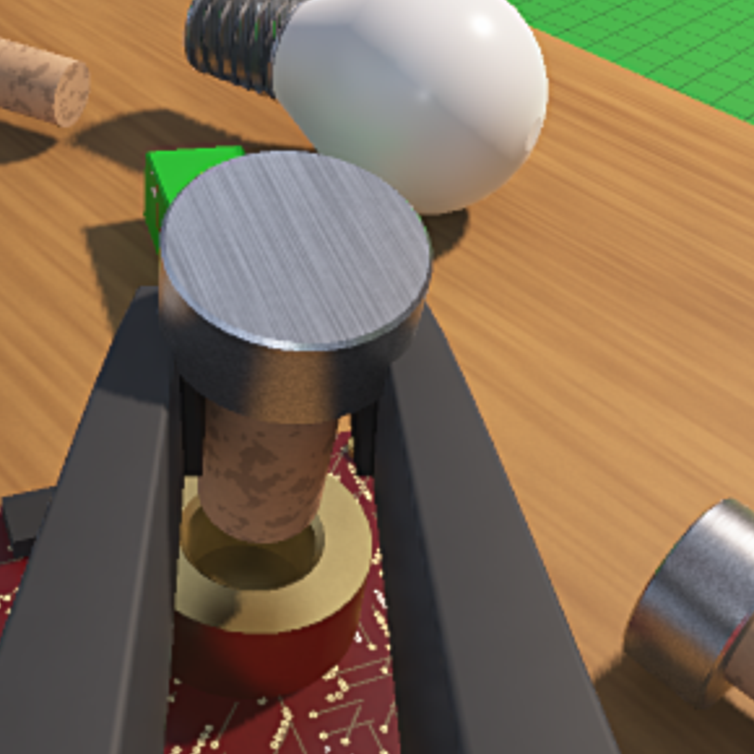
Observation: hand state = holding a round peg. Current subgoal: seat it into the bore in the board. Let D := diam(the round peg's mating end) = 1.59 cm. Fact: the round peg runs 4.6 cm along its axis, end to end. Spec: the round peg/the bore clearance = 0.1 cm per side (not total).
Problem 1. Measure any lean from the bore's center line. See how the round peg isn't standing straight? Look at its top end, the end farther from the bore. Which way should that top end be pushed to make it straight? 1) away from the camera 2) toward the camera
1
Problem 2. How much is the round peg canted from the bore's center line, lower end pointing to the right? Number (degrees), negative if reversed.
-1
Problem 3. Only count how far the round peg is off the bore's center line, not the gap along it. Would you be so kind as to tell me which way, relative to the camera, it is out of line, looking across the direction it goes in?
Toward the camera
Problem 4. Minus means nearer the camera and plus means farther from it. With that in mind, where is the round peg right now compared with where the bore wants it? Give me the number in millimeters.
-4 mm
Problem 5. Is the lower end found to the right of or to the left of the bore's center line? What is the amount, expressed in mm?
0 mm
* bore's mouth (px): (251, 532)
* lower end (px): (260, 487)
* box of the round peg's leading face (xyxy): [197, 435, 321, 543]
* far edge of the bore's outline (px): (257, 485)
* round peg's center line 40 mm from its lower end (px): (292, 277)
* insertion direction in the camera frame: [-0.08, 0.82, 0.57]
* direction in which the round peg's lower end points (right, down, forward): [-0.08, 0.67, 0.73]
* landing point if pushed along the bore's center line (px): (252, 553)
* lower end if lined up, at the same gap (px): (259, 466)
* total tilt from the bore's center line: 13°
